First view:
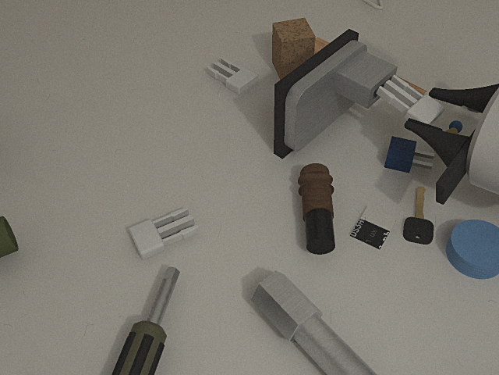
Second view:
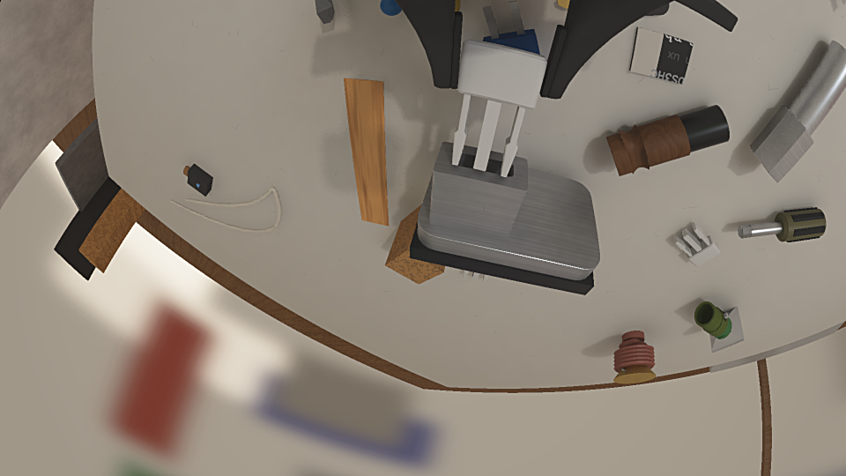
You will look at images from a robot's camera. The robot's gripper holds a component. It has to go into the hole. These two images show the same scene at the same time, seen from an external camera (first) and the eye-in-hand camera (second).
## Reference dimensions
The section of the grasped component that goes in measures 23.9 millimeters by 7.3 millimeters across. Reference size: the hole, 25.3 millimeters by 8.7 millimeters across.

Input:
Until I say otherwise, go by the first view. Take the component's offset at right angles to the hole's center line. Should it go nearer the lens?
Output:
No
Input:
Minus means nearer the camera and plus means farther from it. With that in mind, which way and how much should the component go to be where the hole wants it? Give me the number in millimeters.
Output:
+1.5 mm
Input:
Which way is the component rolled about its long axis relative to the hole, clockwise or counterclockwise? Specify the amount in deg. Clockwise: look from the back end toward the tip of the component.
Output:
clockwise, 2 degrees
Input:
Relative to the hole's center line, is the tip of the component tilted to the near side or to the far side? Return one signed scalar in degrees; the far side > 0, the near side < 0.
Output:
-7
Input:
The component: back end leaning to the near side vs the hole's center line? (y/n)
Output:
no
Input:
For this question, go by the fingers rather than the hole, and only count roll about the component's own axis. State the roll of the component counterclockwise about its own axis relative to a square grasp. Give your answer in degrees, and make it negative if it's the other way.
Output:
-11
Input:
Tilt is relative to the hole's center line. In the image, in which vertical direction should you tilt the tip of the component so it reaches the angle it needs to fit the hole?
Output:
Down
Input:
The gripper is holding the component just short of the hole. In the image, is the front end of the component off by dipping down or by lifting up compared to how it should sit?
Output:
up
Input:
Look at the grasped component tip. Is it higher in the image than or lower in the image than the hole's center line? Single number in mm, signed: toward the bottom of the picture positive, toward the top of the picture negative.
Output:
-3.3
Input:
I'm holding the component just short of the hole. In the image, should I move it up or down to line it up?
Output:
down
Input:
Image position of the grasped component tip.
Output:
[385, 84]
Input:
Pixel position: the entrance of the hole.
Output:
[382, 87]
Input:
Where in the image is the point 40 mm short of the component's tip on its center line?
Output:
[426, 114]
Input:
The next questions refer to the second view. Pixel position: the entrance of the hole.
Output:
[483, 163]
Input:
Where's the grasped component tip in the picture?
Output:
[480, 166]
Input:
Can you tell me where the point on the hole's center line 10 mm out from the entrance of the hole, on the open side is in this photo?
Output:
[487, 144]
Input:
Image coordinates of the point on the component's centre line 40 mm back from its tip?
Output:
[502, 66]
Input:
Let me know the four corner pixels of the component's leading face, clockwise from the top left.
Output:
[454, 156], [507, 168], [506, 177], [451, 164]
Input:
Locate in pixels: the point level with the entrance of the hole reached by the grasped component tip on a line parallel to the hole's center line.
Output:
[479, 168]
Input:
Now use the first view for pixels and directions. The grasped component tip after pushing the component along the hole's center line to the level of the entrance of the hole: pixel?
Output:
[383, 83]
